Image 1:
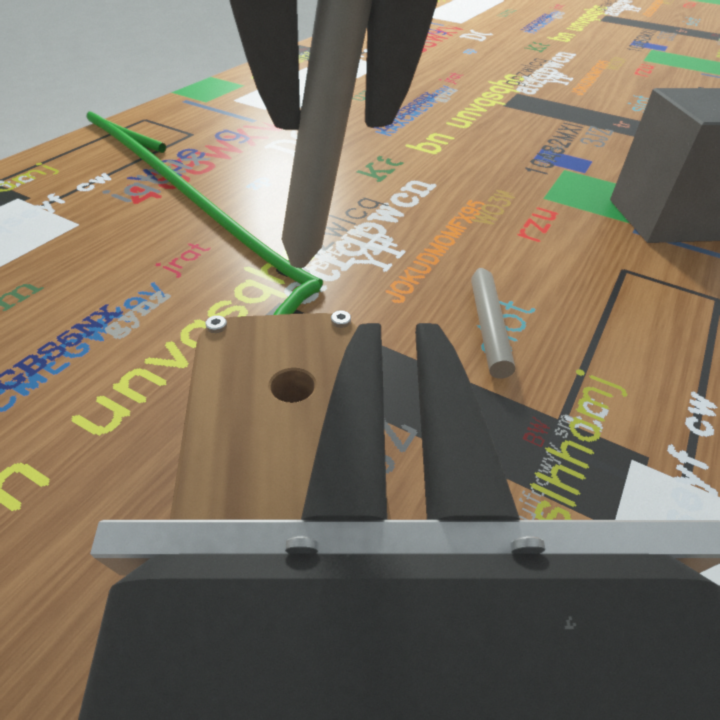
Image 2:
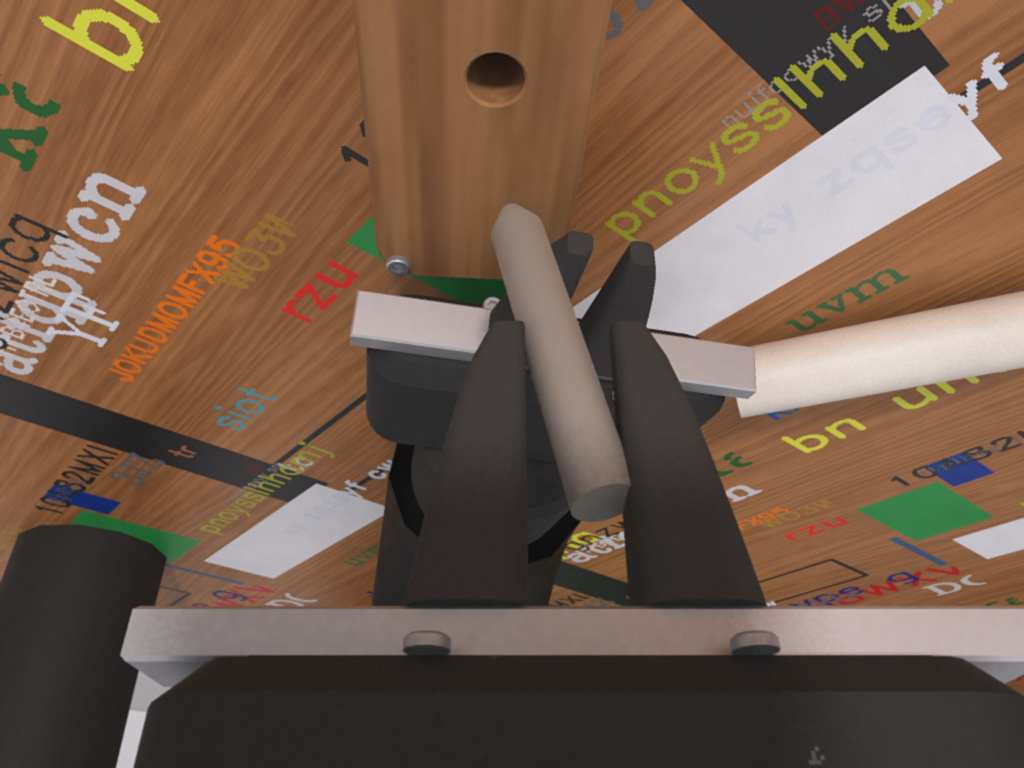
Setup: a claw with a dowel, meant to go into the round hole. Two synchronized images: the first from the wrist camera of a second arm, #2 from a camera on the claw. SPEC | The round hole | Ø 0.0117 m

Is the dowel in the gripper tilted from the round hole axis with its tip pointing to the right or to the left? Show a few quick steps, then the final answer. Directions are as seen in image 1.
Tip at [297, 264]
30 mm back along its center line: [322, 124]
If it were straight, that would be at [291, 126]
The difference has a component of 32.3 px to the right
At about 5.41 px/mm, that's 32.3 / 5.41 = 6.0 mm
Its rear end leans asin(6.0 / 30) = 12° that way, so its tip points to the left
Final answer: left
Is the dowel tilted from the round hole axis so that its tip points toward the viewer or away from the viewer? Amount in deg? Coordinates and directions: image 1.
6 degrees toward
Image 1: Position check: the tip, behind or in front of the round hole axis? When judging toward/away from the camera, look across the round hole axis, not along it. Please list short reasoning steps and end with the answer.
Image 1: tip at [297, 264], round hole at [292, 384]
Image 2: tip at [510, 212], round hole at [495, 80]
Let g be the gap along the axis, d the offset away from image 1's camera, and s the offset to the right in image 1
s ≈ 3.0 mm
In image 1 it looks 26.5 mm out along the axis: 0.68 g + 0.73 d - 0.01 s = 26.5
In image 2 it looks 21.2 mm out along the axis: 0.58 g - 0.81 d + 0.02 s = 21.2
Solving: g = 37.9 mm, d = 1.0 mm
Final answer: behind
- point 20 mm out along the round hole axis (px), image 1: [288, 328]
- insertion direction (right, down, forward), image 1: [-0.04, 0.71, 0.70]
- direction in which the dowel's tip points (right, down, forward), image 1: [-0.22, 0.78, 0.59]
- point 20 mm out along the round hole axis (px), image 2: [494, 147]
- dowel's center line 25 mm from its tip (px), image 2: [544, 315]
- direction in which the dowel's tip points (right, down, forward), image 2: [-0.20, -0.76, 0.62]
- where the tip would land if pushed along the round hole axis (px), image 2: [510, 77]
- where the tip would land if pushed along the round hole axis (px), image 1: [303, 381]
